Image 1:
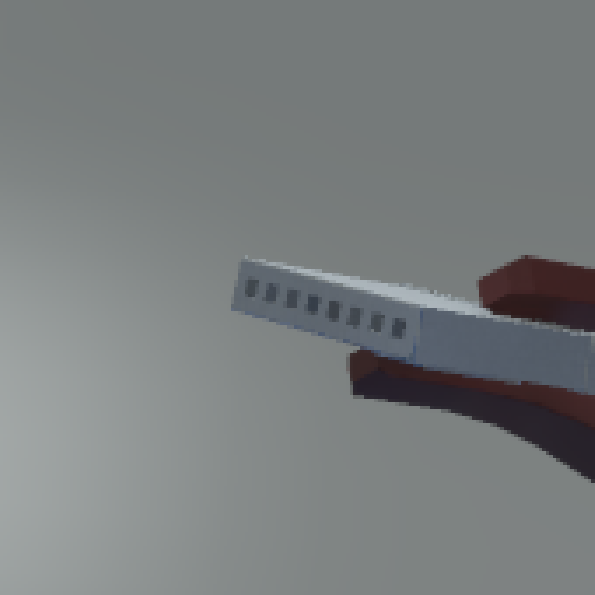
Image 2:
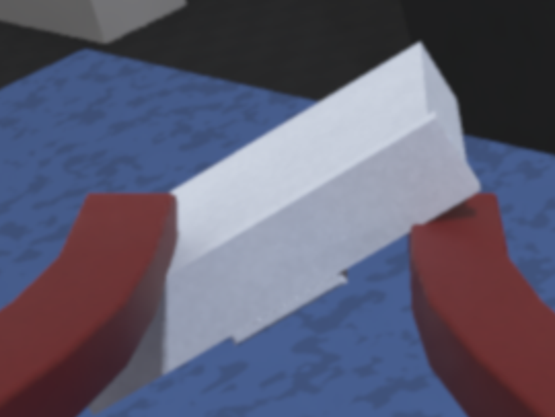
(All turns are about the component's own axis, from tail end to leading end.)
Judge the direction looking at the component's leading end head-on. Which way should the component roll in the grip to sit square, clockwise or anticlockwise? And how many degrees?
32° anticlockwise
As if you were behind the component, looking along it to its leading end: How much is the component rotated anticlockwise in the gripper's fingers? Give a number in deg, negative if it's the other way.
32
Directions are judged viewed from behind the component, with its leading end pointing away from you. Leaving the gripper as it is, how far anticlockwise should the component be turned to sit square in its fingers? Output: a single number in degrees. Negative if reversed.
-32
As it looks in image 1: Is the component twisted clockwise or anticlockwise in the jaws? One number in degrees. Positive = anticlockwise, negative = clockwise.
-32
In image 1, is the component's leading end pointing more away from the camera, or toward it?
toward
